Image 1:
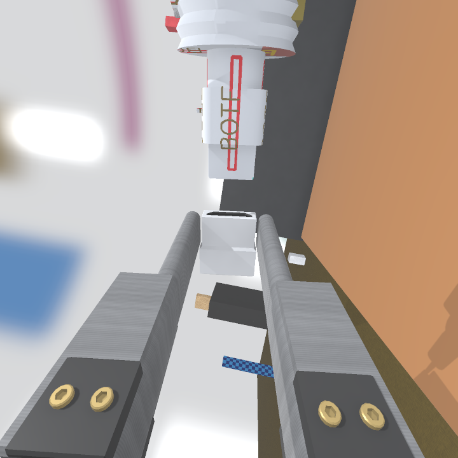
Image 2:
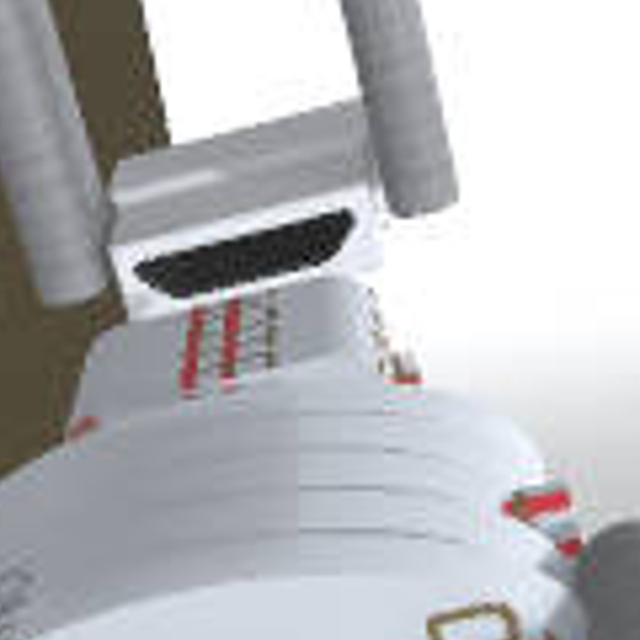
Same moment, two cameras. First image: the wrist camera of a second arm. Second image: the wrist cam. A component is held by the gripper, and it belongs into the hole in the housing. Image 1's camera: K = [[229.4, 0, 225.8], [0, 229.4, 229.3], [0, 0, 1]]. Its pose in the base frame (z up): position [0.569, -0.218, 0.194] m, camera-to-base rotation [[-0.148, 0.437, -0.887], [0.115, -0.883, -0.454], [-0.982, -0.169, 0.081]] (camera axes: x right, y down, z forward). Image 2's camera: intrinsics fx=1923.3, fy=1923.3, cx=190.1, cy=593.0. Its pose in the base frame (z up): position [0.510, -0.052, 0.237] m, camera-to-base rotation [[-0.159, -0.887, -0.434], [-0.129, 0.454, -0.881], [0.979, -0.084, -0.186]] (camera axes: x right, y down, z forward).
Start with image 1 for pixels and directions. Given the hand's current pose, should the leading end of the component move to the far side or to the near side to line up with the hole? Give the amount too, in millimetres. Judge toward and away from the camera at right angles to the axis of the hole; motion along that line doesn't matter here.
0 mm

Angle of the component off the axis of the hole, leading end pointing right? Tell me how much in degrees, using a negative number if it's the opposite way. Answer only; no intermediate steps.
0

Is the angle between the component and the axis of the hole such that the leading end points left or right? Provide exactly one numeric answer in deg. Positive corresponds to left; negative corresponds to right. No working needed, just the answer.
0

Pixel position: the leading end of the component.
[230, 178]

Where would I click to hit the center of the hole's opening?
[229, 214]

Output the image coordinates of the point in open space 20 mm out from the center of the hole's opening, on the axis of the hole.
[230, 180]

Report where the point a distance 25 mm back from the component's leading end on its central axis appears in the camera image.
[232, 128]

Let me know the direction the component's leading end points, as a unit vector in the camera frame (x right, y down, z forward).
[-0.03, 0.90, 0.44]

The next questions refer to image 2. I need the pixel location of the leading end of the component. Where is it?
[244, 318]

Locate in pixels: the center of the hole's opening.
[247, 258]

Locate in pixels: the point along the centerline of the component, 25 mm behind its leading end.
[239, 401]

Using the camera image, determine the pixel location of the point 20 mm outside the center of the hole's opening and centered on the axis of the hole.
[244, 312]

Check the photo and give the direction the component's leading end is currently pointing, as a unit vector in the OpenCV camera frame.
[0.05, -0.45, 0.89]

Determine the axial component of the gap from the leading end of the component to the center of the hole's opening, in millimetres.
21 mm

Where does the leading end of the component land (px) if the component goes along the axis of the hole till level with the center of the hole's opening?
[248, 262]

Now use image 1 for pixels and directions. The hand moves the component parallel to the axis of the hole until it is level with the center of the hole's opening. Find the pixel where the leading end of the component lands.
[229, 213]
